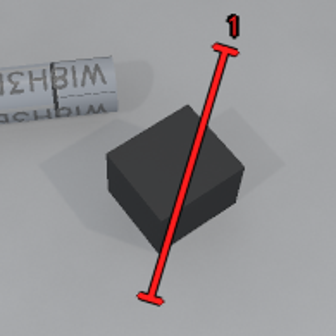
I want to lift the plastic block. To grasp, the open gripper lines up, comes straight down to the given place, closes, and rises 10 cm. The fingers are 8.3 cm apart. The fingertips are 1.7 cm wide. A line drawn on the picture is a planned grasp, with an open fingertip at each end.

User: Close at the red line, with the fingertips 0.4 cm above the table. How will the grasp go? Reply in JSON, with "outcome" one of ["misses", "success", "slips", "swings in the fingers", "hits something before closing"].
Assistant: {"outcome": "success"}
